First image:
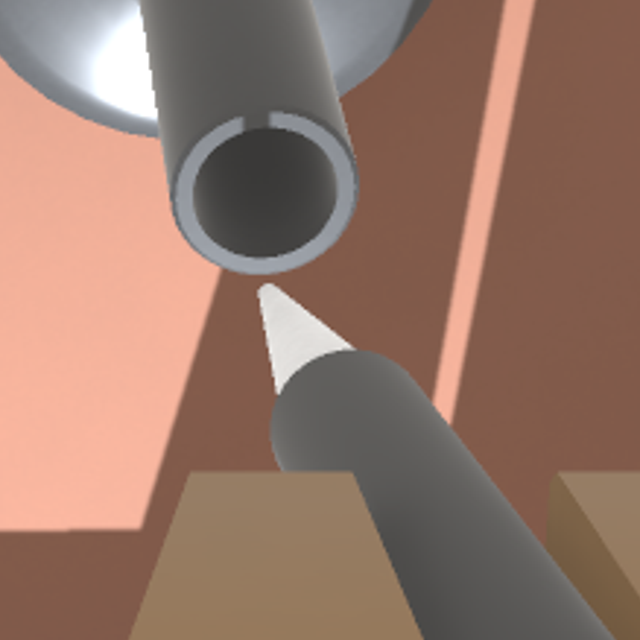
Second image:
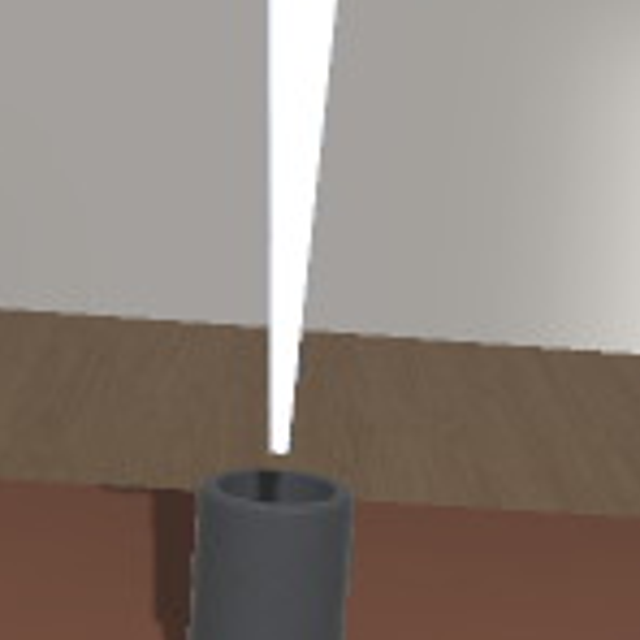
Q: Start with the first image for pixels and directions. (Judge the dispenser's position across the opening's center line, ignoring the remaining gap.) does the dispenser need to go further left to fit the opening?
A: no
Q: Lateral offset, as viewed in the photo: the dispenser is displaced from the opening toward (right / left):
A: Left
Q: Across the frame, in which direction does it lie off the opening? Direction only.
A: left
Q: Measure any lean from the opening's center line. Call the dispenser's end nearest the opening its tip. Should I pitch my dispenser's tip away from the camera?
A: No.
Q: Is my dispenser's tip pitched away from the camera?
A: Yes.
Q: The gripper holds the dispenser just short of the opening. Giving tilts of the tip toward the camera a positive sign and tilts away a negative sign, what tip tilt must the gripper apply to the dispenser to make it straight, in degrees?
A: +20°
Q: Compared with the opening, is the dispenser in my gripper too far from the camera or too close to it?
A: It's too far from the camera.
